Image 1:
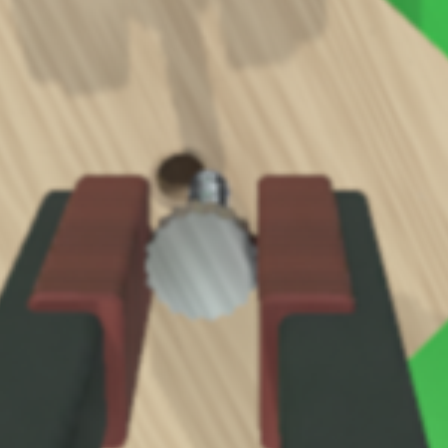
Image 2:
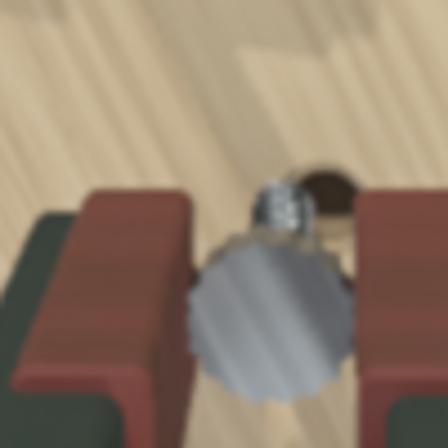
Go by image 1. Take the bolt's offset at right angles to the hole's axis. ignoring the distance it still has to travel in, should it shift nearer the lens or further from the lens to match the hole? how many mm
nearer the lens, 1.2 mm
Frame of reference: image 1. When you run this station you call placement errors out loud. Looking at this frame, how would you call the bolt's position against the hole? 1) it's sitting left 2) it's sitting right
2
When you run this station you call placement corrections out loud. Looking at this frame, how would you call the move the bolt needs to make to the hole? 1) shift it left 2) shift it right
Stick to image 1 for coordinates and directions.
1
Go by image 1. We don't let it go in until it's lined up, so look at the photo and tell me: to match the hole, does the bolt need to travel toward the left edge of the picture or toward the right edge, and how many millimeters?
Toward the left edge, 3.1 mm
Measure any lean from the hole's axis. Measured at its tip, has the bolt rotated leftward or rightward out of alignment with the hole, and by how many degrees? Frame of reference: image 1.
Rightward, 6°
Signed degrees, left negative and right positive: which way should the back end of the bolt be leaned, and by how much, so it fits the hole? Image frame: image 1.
+6°
